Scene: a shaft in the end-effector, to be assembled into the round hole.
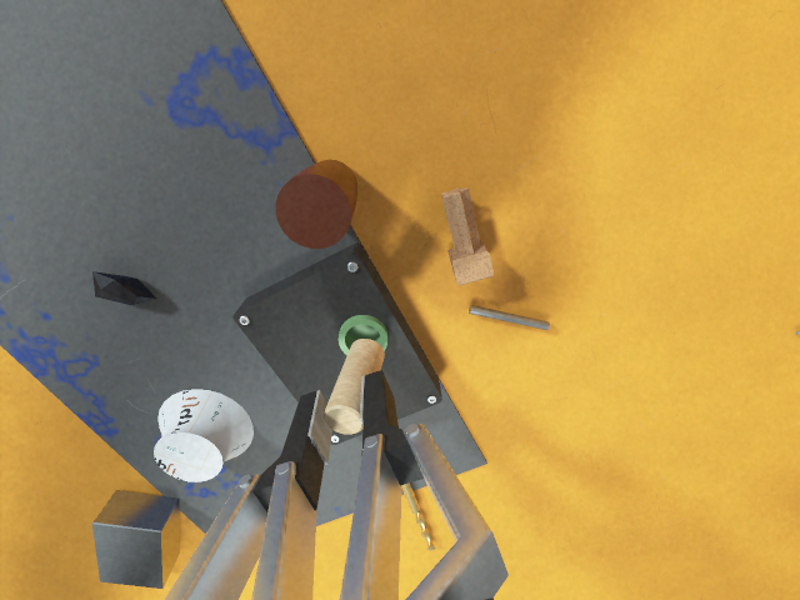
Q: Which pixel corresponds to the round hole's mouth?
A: (363, 340)
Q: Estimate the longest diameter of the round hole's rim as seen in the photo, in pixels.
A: 37 px
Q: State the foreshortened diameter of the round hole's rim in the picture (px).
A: 31 px
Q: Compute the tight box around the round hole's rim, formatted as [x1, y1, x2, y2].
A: [344, 324, 381, 355]
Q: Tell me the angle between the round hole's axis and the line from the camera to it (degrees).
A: 31 deg
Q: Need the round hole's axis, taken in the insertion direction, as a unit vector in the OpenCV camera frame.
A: [-0.01, -0.43, 0.90]
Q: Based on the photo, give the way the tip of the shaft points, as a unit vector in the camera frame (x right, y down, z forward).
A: [0.16, -0.55, 0.82]
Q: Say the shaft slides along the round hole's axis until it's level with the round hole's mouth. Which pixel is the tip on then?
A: (368, 343)
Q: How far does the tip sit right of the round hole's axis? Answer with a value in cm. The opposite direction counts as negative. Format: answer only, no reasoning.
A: 0.33
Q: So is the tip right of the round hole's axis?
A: Yes
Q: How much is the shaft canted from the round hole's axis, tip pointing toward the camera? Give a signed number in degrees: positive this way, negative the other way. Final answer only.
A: 9
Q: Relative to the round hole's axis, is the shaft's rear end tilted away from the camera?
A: Yes
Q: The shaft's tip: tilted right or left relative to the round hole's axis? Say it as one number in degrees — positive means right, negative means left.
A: 9
